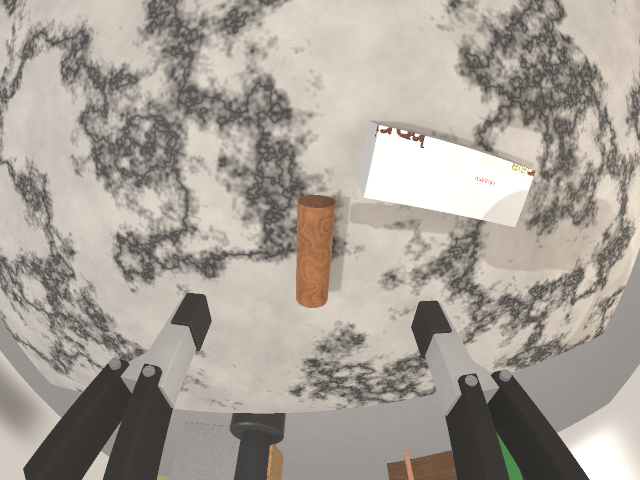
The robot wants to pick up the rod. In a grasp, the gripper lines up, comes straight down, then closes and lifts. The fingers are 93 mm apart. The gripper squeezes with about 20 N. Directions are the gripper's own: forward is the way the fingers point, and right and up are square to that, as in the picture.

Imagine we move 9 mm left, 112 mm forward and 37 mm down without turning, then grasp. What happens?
It's held firmly, and lifts cleanly.

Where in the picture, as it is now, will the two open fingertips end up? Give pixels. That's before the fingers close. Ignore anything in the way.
(247, 254) and (358, 258)

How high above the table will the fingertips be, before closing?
16 mm
